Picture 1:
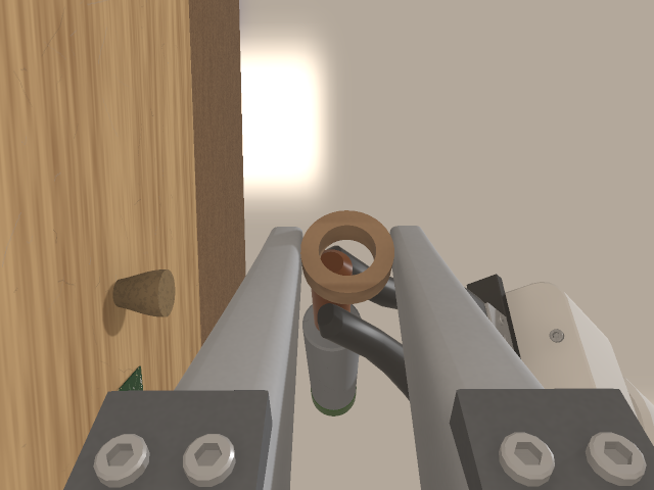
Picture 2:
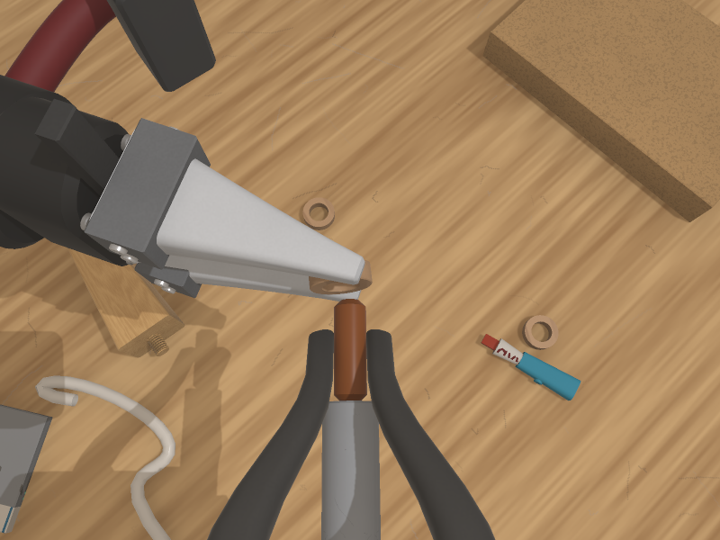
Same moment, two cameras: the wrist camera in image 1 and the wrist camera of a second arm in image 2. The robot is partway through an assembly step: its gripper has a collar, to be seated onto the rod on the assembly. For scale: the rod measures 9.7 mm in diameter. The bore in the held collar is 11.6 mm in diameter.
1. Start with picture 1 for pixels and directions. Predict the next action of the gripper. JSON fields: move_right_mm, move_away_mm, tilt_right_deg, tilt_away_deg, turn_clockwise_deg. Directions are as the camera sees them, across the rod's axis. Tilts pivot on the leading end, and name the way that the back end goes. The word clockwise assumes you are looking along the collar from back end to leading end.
{"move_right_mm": -3.5, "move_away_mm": 2.5, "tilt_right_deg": 0, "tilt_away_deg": 6, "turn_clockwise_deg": 0}
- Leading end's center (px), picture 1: (346, 263)
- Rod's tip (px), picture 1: (330, 262)
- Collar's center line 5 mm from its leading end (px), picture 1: (347, 252)
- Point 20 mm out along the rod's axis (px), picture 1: (329, 204)
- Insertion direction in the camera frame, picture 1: [0.02, 0.57, 0.82]
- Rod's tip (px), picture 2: (349, 300)
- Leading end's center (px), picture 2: (341, 286)
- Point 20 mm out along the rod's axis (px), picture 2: (349, 238)
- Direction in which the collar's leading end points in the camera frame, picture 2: [0.11, 0.96, -0.27]
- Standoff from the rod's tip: 3.5 mm
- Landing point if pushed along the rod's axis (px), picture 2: (341, 298)
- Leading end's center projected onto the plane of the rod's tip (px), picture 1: (346, 272)
